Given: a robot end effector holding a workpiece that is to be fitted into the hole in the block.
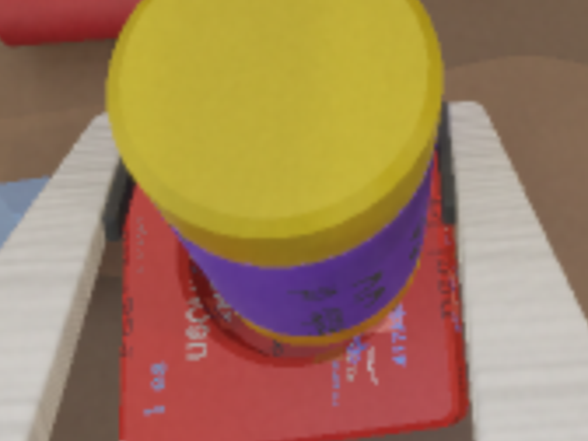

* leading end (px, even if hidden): [319, 238]
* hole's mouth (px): [298, 239]
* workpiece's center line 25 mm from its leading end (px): [311, 205]
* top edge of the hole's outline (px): [308, 129]
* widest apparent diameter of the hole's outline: 235 px
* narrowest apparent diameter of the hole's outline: 215 px
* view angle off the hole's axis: 14.5 deg
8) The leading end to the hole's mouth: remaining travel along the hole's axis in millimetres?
Can't tell exactly when looking along the axis: probably 4 to 28 mm. A side view would settle it.
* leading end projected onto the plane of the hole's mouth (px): [327, 245]
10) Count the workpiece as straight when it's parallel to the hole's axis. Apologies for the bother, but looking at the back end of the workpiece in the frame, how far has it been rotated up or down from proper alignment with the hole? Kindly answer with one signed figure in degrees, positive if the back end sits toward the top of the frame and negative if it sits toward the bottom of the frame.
+5.1°
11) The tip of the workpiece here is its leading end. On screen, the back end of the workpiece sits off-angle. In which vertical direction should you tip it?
Down
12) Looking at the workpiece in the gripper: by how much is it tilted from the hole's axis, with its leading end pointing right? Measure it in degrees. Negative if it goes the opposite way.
-6.5
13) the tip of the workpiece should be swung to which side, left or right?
right
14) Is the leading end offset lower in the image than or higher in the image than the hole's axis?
lower
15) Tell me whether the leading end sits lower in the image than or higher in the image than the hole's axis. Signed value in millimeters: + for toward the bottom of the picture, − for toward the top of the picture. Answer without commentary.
+1
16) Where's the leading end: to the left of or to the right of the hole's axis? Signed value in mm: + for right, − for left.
+6
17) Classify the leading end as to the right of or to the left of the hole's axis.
right
